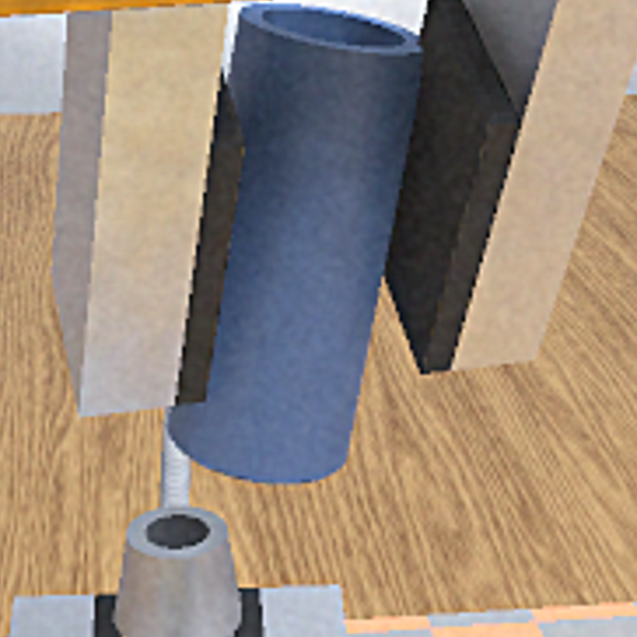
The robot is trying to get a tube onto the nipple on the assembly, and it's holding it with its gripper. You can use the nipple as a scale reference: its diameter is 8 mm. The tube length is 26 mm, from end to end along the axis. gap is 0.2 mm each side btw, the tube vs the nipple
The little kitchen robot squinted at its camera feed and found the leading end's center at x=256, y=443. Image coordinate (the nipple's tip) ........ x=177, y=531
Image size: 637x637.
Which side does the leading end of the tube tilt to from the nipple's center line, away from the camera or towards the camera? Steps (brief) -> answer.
If it were straight, the tube would be seen about 62° from end-on
It's seen about 65° from end-on
Its rear end leans 65 - 62 = 3° away from the camera, so its leading end points towards the camera
=> Towards
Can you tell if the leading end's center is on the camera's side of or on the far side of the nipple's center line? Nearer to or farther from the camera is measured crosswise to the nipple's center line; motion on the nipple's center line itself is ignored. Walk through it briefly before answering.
Leading end at x=256, y=443, nipple at x=177, y=531
Gap along the axis ≈ 6.8 mm
Pushed straight on, it lands at x=256, y=545
Its miss has a component of 15.7 px towards the camera
Scale that way ≈ 8.66 px/mm
Offset = 15.7 / 8.66 = 1.8 mm
=> Camera's side
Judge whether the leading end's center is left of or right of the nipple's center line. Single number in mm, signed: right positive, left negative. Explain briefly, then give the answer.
Leading end at x=256, y=443, nipple at x=177, y=531
Gap along the axis ≈ 6.8 mm
Pushed straight on, it lands at x=256, y=545
Its miss has a component of 79.2 px right
Scale that way ≈ 16.38 px/mm
Offset = 79.2 / 16.38 = 4.8 mm
=> 4.8
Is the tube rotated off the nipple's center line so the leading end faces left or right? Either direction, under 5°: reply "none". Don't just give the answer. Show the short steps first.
Leading end at x=256, y=443
20 mm back along its center line: x=315, y=124
If it were straight, that would be at x=256, y=123
The difference has a component of 60.0 px right
At about 17.42 px/mm, that's 60.0 / 17.42 = 3.4 mm
Its rear end leans asin(3.4 / 20) = 10° that way, so its leading end points left
=> Left
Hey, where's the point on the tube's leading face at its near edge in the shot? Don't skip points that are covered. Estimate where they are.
x=259, y=485
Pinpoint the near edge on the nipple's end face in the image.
x=176, y=558
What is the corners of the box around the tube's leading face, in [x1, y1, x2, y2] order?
[166, 403, 346, 487]
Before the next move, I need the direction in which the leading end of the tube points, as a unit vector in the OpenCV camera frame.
[-0.18, 0.97, 0.19]
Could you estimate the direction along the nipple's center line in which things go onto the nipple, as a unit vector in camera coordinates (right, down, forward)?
[-0.01, 0.97, 0.24]
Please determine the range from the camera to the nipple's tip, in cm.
11.5 cm
